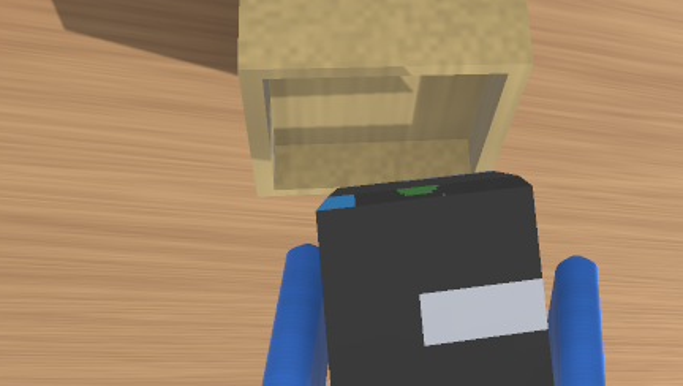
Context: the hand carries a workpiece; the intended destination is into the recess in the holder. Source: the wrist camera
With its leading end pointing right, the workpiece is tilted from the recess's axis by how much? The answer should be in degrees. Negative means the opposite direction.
-3
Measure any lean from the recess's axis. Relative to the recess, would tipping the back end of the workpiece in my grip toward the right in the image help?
No
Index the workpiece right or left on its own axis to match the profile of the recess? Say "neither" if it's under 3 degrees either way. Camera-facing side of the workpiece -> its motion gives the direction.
Right
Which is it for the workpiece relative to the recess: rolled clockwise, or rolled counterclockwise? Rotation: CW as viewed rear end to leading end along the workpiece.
Counterclockwise
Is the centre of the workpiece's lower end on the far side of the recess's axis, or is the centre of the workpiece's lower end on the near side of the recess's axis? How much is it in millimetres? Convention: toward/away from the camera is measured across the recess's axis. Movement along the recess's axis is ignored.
Near side, 3.4 mm
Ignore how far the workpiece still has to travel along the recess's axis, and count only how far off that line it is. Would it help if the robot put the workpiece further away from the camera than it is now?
Yes
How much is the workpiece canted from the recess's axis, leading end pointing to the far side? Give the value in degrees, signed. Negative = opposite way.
-21
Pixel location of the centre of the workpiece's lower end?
[419, 182]
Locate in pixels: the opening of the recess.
[380, 137]
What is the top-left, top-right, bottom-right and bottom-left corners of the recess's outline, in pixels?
[262, 79], [508, 73], [471, 182], [274, 190]
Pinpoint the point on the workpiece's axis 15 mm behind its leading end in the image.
[434, 340]
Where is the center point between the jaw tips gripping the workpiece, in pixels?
[441, 293]
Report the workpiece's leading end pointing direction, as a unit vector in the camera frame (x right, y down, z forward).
[-0.11, -0.99, 0.11]
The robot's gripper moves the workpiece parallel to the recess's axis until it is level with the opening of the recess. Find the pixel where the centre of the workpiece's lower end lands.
[415, 122]
